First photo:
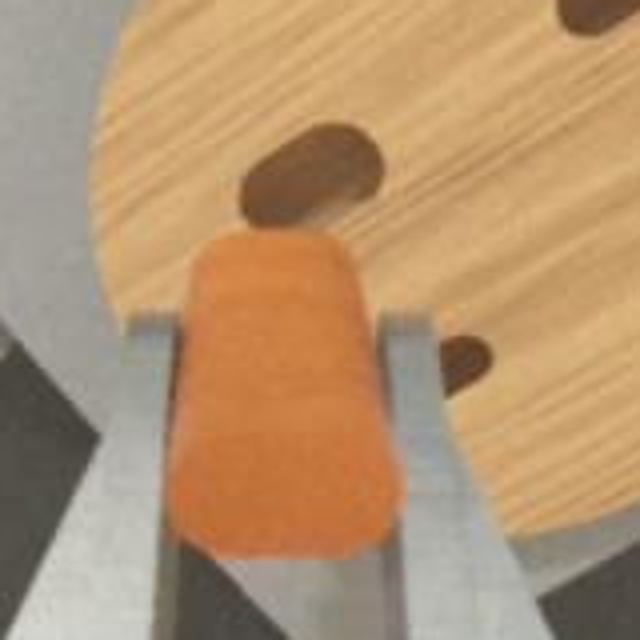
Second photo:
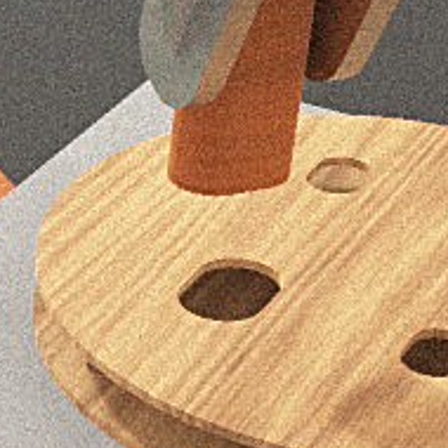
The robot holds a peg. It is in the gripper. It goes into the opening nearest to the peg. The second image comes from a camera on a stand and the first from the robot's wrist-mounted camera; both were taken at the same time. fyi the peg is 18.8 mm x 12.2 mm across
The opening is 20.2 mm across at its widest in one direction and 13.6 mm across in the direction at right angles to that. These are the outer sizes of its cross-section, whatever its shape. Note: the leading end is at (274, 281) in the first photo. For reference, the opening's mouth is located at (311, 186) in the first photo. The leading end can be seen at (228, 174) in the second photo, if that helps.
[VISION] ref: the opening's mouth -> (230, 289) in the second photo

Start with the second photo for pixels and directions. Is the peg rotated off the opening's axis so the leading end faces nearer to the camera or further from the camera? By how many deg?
nearer, 2°

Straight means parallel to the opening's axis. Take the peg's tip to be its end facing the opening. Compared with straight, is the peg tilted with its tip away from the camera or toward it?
It's tilted with its tip toward the camera.

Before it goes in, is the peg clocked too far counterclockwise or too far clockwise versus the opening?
clockwise

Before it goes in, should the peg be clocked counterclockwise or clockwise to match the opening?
counterclockwise

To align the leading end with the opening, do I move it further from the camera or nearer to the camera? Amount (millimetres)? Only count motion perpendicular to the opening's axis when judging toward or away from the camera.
further, 5.0 mm

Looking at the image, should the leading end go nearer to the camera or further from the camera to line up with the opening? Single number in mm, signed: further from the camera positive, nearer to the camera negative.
5.0

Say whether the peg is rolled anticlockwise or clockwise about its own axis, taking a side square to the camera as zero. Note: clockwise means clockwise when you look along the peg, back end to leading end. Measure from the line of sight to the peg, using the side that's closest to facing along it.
anticlockwise

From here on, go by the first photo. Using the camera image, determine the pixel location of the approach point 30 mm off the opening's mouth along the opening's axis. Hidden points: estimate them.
(317, 287)

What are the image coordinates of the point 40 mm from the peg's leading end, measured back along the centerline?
(284, 486)

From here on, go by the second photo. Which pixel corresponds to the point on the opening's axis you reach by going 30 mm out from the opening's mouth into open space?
(250, 113)

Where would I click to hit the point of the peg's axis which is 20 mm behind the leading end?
(244, 46)

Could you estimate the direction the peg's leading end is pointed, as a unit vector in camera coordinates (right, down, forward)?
[-0.04, 0.84, 0.54]

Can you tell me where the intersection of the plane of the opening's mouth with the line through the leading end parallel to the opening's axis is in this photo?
(214, 304)

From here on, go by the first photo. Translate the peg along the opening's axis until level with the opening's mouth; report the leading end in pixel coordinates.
(276, 208)

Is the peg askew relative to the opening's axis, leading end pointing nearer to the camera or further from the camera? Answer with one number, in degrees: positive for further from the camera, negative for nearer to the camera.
1
